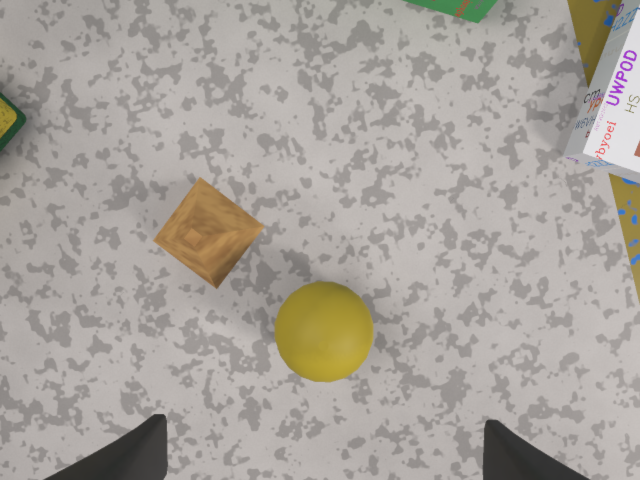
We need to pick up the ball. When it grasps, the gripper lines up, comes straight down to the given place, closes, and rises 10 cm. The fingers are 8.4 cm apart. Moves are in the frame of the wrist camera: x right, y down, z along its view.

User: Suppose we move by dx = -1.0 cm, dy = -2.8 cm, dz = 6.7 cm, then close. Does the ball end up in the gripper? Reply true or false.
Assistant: false

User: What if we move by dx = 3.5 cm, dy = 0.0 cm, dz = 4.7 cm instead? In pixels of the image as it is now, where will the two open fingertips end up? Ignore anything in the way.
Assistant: [304, 388] and [534, 391]

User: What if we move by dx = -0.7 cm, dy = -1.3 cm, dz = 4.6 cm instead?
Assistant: [190, 354] and [419, 357]
